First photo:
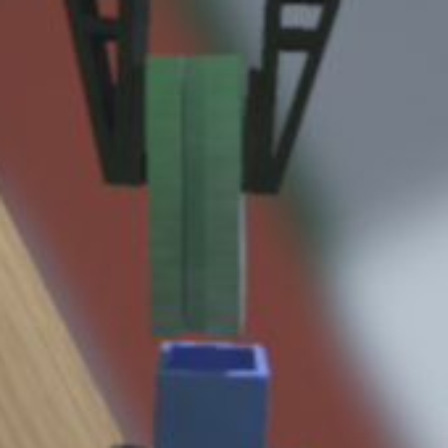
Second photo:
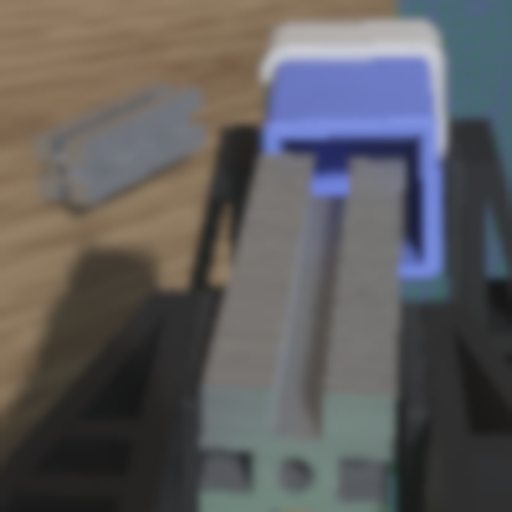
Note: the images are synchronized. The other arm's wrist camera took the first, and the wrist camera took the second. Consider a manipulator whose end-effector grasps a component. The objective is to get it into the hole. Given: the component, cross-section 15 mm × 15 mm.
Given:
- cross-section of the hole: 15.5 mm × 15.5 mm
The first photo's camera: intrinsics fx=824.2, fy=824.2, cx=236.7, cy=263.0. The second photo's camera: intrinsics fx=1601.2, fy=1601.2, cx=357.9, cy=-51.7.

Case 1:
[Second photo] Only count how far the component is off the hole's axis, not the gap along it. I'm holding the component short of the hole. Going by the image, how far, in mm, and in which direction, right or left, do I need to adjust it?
2.5 mm, right
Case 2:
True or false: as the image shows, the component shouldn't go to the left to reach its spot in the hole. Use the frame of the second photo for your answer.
True
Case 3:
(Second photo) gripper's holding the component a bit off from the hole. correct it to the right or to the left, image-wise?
to the right
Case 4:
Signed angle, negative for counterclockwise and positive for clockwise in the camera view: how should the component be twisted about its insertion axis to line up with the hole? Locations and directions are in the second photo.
-5°
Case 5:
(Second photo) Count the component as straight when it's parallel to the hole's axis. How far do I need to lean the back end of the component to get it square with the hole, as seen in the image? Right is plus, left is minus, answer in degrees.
2°
